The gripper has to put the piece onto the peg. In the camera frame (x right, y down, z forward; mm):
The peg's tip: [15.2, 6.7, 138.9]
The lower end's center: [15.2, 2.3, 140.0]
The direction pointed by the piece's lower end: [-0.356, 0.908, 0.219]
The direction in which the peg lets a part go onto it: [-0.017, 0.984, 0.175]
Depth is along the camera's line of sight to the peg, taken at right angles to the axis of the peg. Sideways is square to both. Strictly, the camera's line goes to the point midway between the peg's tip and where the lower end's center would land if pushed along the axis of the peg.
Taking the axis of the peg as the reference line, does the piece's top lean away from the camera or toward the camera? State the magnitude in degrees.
Toward, 1°
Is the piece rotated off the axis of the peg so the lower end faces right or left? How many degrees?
Left, 20°
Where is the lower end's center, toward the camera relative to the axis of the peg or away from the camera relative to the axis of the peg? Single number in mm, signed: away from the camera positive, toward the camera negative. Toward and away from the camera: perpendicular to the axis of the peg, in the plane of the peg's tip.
1.8
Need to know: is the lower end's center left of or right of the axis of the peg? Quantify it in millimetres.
Left, 0.3 mm
